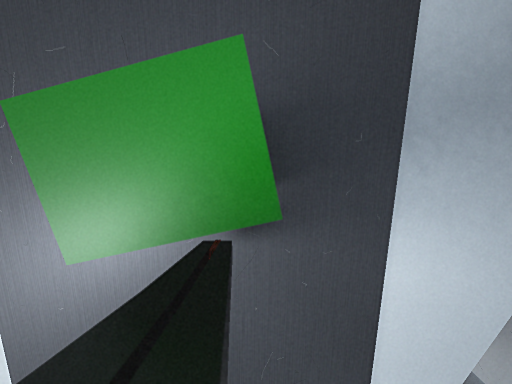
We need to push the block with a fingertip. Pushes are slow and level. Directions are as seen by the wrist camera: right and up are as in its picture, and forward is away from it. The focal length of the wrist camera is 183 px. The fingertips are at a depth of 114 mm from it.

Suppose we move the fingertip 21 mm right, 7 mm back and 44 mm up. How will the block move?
It slides, and turns counterclockwise by about 25° (seen from above).

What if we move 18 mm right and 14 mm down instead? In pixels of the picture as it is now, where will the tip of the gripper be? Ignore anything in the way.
(247, 271)
